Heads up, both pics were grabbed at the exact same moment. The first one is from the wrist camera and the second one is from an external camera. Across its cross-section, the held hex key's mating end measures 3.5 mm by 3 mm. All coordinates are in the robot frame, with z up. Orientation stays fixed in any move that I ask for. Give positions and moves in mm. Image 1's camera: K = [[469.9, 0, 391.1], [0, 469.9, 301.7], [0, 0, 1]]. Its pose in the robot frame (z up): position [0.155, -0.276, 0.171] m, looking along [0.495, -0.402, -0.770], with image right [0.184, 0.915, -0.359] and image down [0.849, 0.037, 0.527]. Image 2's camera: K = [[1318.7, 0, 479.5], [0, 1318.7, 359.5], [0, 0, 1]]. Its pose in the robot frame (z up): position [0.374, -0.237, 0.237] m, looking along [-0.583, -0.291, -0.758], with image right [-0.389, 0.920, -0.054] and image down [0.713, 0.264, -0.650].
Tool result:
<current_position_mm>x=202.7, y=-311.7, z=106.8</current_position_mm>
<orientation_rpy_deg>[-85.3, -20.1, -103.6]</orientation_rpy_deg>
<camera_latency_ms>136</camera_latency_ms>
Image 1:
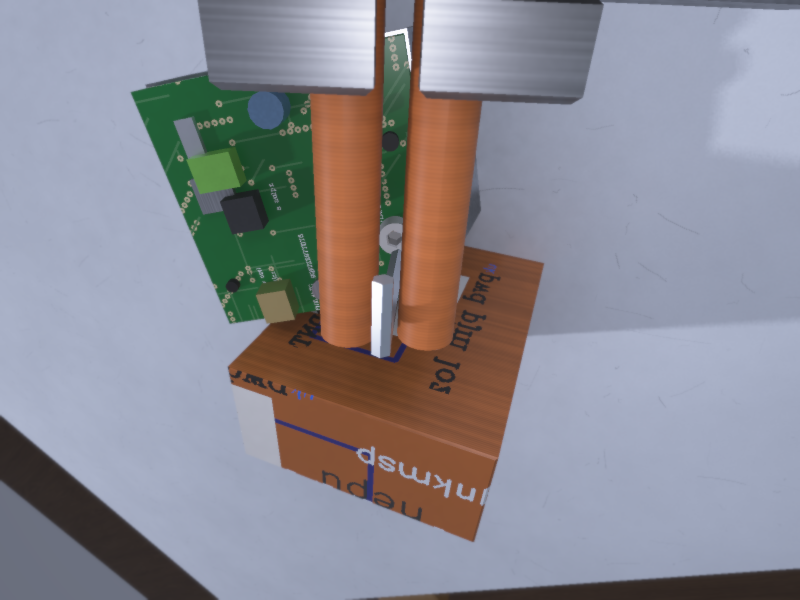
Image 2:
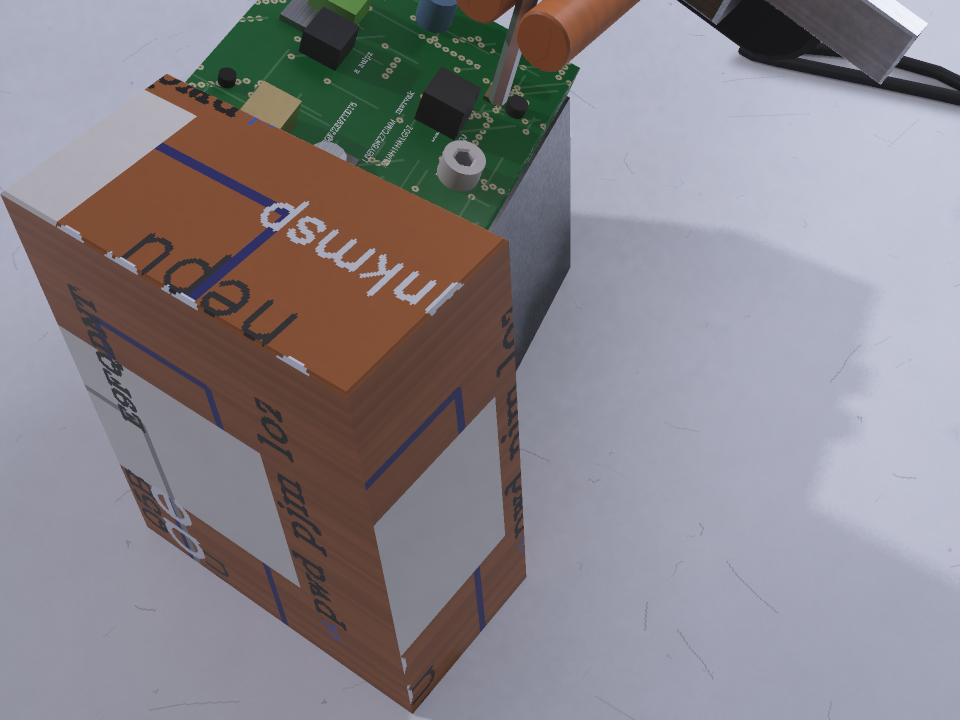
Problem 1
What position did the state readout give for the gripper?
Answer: x=202.7, y=-311.7, z=106.8

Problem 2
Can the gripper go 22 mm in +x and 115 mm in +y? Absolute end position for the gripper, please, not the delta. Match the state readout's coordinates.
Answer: x=224.7, y=-196.7, z=106.8
